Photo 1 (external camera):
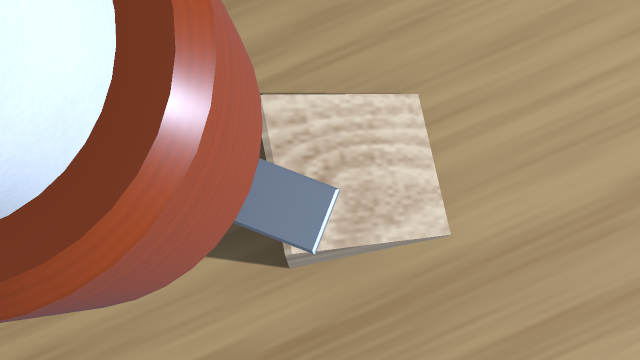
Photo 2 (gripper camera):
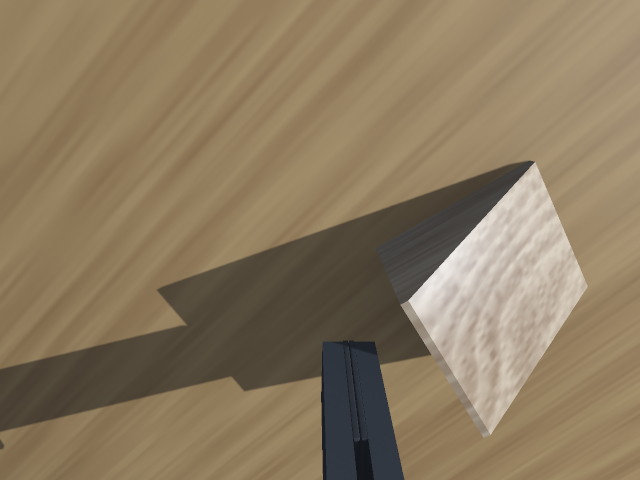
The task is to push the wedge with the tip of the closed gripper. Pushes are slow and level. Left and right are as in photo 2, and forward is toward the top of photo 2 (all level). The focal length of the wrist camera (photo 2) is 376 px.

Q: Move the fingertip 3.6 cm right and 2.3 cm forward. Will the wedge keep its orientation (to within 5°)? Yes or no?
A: No
